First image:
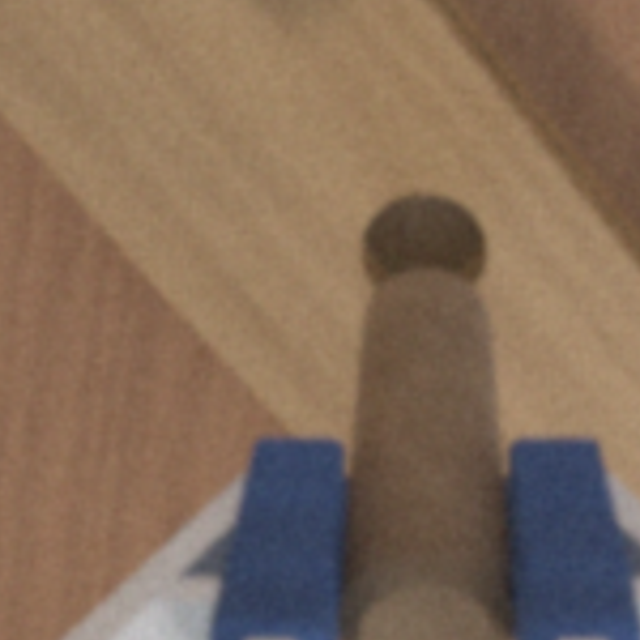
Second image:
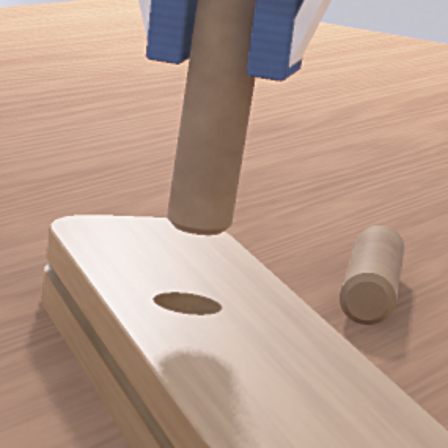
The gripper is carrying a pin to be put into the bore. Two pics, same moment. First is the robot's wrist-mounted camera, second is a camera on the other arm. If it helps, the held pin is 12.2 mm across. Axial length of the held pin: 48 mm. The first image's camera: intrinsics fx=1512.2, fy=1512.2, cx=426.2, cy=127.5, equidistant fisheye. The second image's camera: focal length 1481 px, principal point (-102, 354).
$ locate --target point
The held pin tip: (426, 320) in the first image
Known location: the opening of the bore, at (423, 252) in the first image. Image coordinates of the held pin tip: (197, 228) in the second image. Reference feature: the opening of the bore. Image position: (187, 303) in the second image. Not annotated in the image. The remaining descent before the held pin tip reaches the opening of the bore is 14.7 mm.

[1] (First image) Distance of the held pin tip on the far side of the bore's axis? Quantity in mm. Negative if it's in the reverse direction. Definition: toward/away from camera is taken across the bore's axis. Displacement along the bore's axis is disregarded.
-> +0.4
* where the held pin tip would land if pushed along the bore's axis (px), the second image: (186, 302)
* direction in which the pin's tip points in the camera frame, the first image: [0.00, -0.34, 0.94]
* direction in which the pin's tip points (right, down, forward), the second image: [-0.07, 0.93, 0.36]
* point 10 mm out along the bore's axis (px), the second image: (194, 253)
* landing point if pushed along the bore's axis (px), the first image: (426, 256)
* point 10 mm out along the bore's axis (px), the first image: (423, 294)
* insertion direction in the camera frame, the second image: [-0.07, 0.93, 0.36]
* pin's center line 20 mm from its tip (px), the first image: (426, 428)

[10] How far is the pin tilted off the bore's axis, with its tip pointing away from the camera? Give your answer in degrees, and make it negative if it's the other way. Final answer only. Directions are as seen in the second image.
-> 0
